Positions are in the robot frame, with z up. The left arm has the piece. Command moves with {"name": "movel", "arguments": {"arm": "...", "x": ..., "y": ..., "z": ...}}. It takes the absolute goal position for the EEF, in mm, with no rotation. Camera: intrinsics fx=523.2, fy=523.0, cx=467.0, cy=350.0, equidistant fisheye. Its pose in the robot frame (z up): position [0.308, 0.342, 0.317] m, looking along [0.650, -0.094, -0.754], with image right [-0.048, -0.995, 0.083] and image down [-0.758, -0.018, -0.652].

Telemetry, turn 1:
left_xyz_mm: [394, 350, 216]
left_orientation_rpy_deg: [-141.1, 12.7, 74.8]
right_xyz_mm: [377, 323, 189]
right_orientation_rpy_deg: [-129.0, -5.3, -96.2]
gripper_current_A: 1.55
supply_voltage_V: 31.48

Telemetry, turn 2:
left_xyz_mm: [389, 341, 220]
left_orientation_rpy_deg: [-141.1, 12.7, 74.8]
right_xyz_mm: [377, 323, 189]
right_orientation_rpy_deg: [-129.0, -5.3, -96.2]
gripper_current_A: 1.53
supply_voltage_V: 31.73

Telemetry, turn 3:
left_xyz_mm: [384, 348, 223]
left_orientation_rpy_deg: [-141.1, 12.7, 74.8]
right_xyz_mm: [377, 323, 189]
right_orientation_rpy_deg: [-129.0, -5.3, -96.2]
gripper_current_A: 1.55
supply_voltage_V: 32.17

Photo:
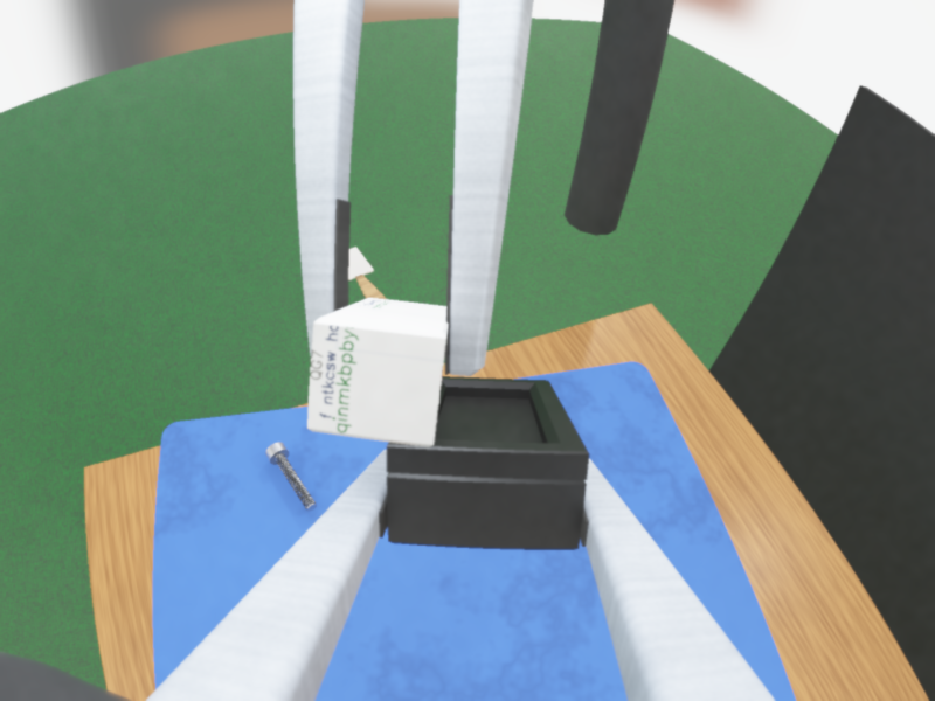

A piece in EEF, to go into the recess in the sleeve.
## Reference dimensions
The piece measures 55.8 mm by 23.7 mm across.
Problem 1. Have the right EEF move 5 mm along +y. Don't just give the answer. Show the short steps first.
Now at [377, 323, 189]
Move by [0, 5, 0]
x: 377 + 0 = 377
y: 323 + 5 = 328
z: 189 + 0 = 189
So: {"name": "movel", "arguments": {"arm": "right", "x": 377, "y": 328, "z": 189}}
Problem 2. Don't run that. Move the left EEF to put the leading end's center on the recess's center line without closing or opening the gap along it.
{"name": "movel", "arguments": {"arm": "left", "x": 398, "y": 322, "z": 211}}
